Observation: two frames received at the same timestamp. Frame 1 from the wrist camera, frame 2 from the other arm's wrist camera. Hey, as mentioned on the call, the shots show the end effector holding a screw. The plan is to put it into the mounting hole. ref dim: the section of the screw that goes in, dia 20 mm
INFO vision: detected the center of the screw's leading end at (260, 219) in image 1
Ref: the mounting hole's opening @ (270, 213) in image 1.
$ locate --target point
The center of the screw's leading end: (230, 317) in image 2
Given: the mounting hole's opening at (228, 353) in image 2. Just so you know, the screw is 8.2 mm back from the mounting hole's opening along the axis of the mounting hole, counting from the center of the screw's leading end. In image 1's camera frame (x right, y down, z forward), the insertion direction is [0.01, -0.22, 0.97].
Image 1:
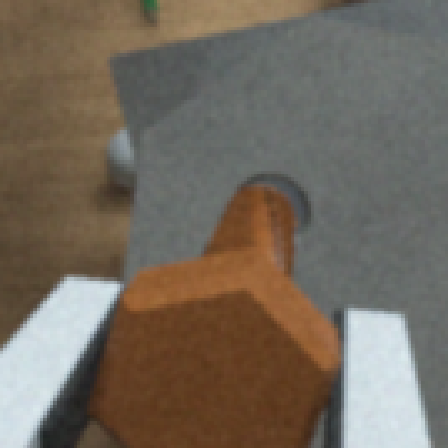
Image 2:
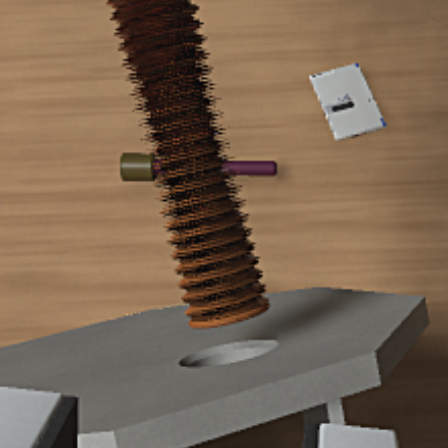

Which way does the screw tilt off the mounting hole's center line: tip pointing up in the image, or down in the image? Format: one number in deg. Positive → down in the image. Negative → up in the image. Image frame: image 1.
1
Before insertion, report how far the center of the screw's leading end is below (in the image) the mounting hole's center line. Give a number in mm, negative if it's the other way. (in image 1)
-0.3
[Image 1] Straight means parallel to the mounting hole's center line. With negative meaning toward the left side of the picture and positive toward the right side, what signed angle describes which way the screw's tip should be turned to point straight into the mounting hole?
+2°
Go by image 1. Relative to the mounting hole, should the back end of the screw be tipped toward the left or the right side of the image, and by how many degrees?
Toward the left side, 2 degrees
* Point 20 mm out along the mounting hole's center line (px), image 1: (263, 230)
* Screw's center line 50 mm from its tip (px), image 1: (246, 267)
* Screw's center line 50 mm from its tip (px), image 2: (176, 101)
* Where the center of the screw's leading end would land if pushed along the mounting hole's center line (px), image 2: (236, 351)
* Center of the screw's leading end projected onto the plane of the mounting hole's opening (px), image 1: (263, 212)
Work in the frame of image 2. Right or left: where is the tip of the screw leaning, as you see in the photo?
right
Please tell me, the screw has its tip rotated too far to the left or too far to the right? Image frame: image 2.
Too far to the right.
